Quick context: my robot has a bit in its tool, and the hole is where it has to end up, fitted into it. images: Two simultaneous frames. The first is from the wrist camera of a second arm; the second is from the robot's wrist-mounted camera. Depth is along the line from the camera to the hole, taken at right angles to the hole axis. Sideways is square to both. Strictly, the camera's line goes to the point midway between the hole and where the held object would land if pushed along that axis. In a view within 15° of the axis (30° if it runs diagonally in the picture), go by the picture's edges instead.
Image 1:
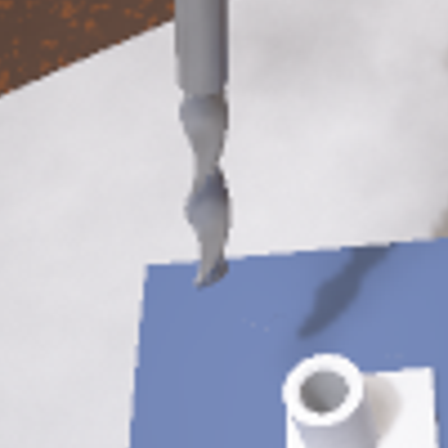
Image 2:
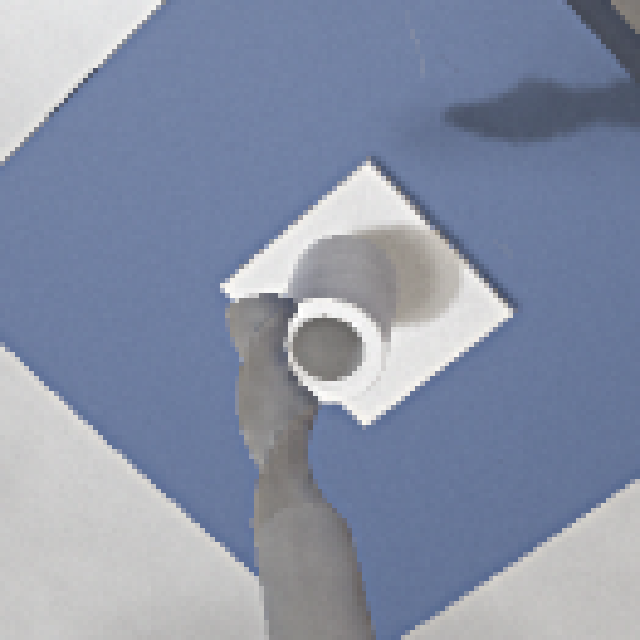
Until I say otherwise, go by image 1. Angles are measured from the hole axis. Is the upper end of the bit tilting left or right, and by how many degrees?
Right, 13.3 degrees

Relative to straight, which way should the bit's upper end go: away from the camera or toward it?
Its upper end should go toward the camera.

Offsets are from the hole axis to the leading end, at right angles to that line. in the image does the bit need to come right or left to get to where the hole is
right

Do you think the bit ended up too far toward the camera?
No

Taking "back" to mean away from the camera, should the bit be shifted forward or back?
forward
